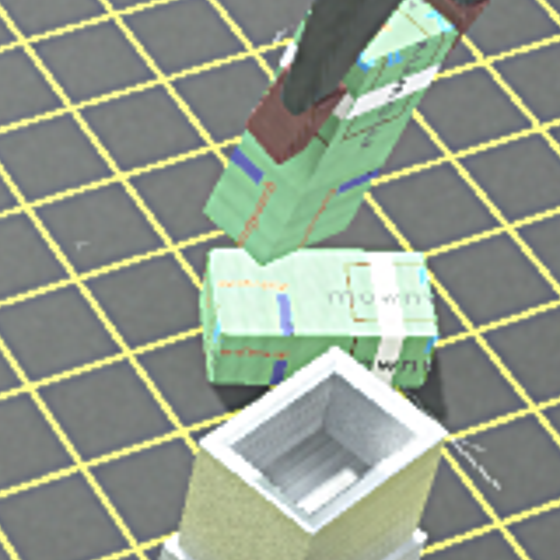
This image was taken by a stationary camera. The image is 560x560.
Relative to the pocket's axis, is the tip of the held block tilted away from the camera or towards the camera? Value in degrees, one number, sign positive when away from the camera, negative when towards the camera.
-8

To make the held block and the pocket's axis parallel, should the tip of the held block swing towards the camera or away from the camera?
Away

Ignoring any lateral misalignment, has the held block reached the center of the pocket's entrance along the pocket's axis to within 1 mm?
No

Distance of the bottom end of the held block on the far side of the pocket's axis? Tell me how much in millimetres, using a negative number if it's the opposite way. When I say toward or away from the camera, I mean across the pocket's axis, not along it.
9.8

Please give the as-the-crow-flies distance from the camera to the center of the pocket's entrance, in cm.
47.4 cm

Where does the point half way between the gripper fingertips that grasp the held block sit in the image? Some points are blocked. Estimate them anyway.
[345, 92]

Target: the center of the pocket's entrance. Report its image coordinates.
[324, 436]

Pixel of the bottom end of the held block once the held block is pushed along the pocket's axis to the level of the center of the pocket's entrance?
[238, 370]

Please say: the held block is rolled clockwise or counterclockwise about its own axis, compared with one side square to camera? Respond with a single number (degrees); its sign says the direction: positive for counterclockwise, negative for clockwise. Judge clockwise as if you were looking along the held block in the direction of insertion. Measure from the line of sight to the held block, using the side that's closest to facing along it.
-25

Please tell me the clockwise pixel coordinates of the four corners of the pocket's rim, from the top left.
[228, 442], [337, 365], [419, 429], [311, 508]

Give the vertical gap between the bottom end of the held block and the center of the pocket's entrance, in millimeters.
33.0 mm

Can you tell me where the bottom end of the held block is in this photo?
[273, 223]
